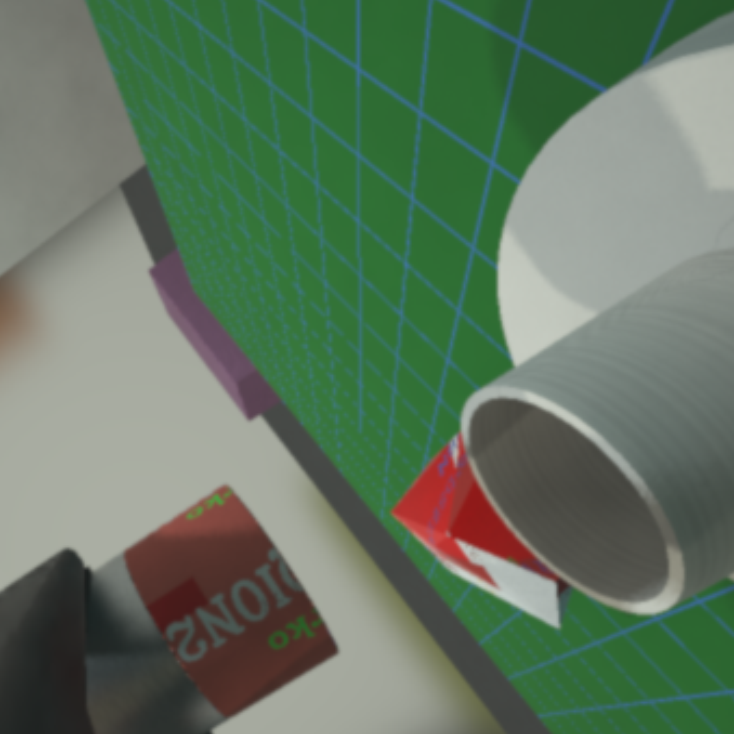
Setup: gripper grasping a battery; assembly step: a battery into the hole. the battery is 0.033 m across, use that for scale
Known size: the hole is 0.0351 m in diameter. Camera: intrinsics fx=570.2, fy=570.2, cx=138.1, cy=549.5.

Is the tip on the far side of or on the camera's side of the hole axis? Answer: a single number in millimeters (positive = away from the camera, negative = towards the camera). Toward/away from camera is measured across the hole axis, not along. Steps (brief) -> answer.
Tip at (280, 565), hole at (553, 500)
Gap along the axis ≈ 37.7 mm
Pushed straight in, it lands at (490, 436)
Its miss has a component of 8.7 px away from the camera
Scale that way ≈ 3.15 px/mm
Offset = 8.7 / 3.15 = 2.8 mm
=> 2.8
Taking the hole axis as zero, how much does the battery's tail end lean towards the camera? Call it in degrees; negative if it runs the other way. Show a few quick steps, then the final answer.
If it were straight, the battery would be seen about 88° from end-on
It's seen about 86° from end-on
Its tail end leans 88 - 86 = 2° towards the camera, so its tip points away from the camera
=> 2
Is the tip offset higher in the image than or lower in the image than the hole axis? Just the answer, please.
higher
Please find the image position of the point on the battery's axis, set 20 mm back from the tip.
(179, 629)
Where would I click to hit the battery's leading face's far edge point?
(279, 573)
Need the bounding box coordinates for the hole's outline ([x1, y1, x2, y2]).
[468, 398, 669, 602]
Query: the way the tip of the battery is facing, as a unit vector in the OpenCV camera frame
[0.83, -0.55, -0.12]
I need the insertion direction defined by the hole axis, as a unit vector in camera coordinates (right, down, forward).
[0.83, -0.54, -0.15]
